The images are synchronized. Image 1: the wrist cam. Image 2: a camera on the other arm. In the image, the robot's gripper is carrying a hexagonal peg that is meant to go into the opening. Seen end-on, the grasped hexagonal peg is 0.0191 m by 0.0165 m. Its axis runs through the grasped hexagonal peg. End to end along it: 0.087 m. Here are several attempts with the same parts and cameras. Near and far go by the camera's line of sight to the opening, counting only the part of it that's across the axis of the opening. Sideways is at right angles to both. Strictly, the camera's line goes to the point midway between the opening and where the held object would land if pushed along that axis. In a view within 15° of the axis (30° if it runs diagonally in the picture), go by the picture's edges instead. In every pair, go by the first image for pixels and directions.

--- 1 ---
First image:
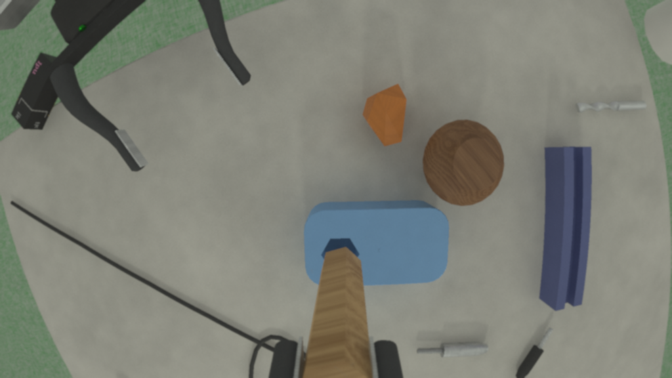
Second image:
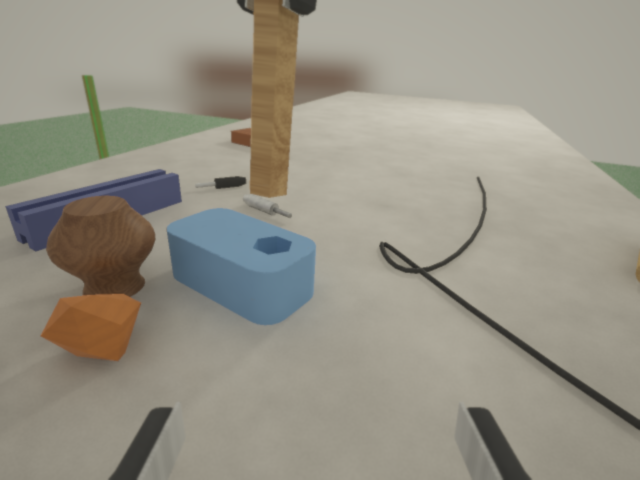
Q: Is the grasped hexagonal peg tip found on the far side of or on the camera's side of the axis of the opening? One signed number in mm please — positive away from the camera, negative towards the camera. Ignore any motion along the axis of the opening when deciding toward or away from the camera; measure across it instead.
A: -3
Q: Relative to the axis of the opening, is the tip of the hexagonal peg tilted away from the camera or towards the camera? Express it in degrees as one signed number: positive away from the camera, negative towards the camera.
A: -3
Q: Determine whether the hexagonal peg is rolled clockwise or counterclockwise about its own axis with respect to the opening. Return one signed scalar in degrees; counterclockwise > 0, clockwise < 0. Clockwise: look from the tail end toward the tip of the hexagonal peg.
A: 16
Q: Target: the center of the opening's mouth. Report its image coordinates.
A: (340, 254)
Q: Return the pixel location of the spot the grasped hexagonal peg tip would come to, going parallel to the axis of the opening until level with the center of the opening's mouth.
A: (340, 248)

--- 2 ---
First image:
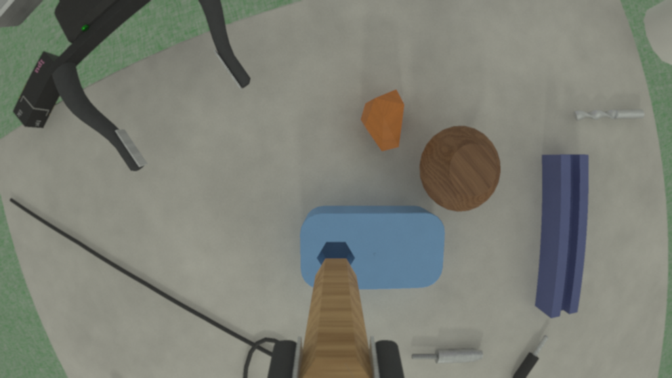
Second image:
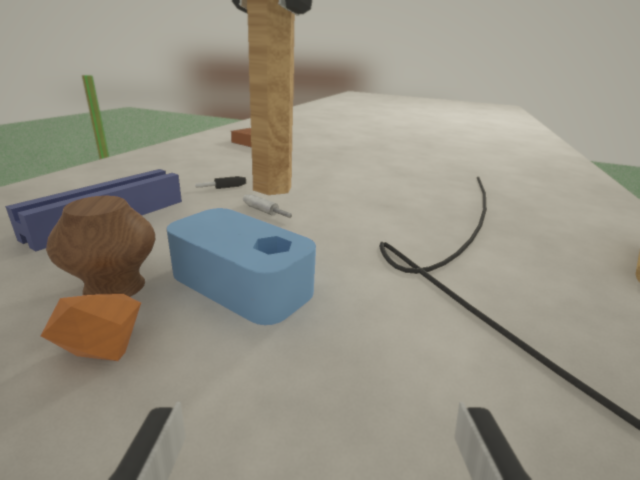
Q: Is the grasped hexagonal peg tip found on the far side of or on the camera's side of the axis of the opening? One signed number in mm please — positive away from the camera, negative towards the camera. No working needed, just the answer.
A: 0
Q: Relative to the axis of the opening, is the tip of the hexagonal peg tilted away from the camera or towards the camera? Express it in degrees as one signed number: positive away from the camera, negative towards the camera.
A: 0
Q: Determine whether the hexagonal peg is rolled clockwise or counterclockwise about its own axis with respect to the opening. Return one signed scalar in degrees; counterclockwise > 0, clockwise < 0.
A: 0
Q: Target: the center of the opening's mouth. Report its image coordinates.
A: (335, 258)
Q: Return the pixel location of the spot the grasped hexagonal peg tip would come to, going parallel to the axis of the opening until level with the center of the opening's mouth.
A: (335, 258)

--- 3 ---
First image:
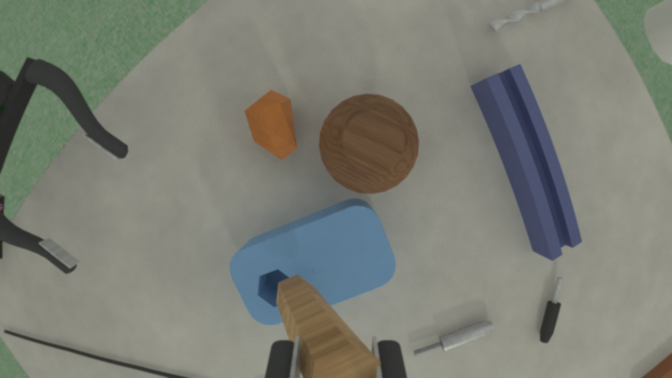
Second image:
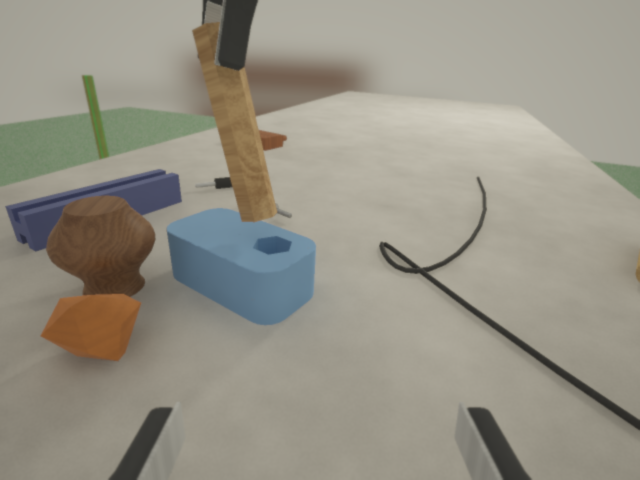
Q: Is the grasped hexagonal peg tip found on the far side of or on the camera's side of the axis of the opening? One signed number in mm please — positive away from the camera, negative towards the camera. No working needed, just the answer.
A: -6
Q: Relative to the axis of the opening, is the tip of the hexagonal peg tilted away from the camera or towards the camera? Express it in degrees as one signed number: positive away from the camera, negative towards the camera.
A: 12
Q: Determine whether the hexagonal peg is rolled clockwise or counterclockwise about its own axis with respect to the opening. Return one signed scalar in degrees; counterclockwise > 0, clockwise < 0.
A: -1
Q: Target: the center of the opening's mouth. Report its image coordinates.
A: (276, 288)
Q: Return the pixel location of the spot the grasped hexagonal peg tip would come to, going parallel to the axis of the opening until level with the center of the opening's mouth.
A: (297, 285)

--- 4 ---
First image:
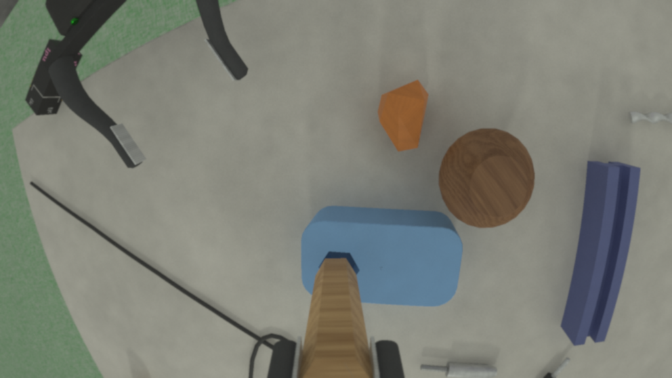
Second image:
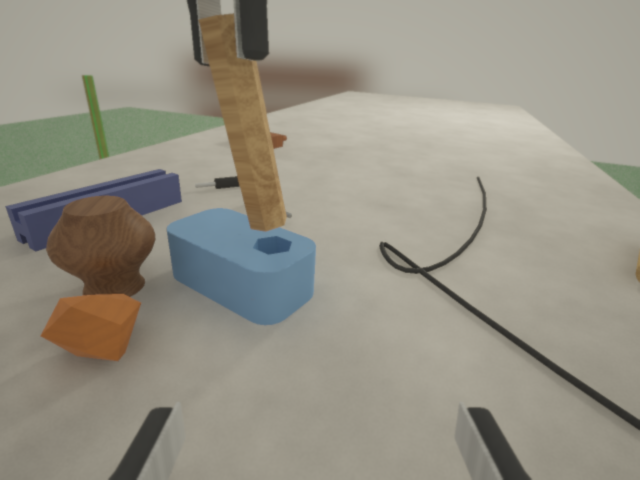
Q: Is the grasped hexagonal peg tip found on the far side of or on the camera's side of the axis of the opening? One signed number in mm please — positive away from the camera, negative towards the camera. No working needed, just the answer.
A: -2
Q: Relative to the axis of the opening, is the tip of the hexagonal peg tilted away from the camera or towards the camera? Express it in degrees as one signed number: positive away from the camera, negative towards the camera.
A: 9
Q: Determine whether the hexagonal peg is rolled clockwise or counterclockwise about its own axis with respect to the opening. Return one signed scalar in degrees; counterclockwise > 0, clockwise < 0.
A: 3
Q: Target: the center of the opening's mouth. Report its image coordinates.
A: (338, 268)
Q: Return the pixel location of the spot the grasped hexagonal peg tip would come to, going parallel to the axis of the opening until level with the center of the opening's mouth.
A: (339, 264)

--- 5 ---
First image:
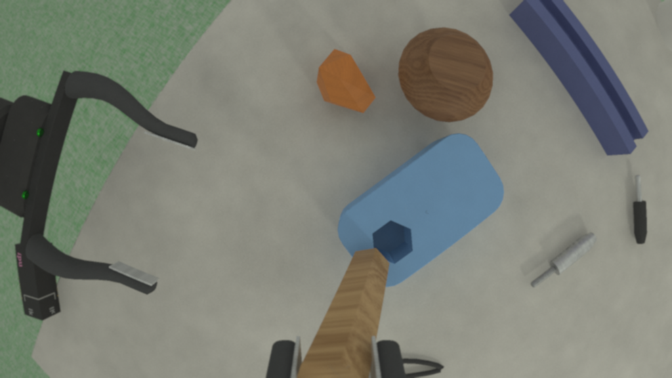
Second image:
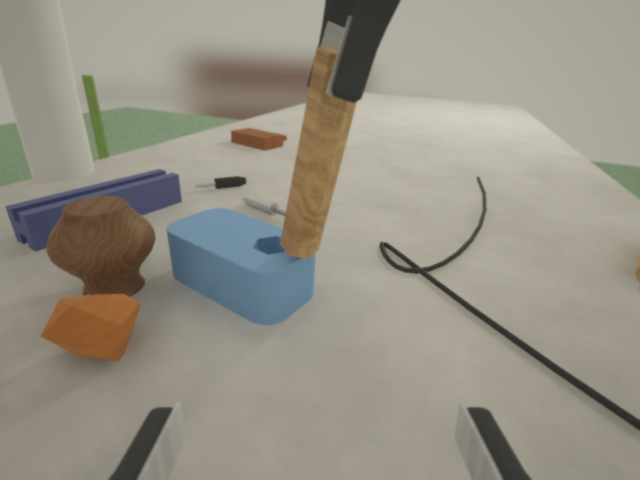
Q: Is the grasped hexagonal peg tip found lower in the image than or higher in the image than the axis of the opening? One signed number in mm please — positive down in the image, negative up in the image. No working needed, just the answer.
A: 11
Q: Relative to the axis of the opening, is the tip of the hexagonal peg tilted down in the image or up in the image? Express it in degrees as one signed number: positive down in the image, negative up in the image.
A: -7
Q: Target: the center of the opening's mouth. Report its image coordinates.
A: (392, 242)
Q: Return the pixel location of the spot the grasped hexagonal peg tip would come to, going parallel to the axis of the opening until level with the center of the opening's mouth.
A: (368, 264)

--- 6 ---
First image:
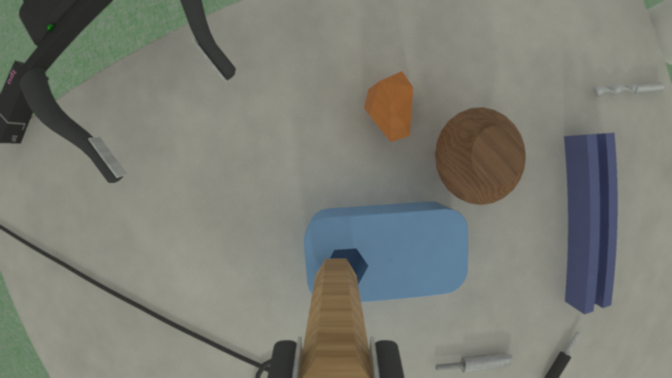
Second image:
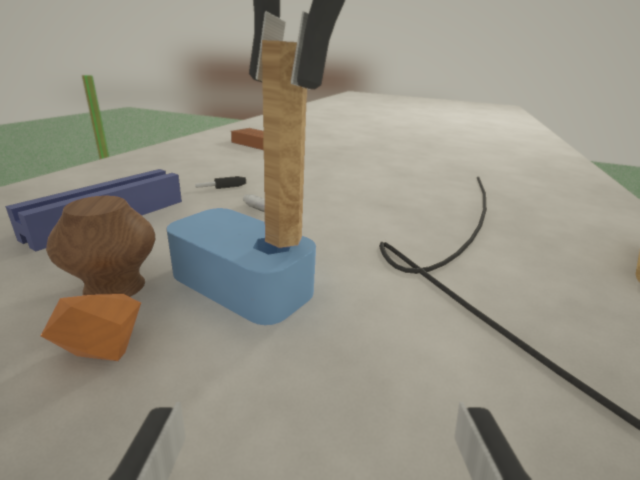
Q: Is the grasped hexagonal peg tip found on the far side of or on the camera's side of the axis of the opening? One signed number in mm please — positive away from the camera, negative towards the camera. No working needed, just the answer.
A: 2
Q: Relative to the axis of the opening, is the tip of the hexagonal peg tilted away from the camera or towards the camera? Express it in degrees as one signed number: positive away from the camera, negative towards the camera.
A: 0
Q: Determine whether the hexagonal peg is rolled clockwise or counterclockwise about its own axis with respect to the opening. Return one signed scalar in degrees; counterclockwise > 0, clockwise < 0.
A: -4
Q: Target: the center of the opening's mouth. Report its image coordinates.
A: (346, 267)
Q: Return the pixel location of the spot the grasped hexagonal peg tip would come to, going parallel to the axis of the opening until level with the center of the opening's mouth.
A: (335, 272)
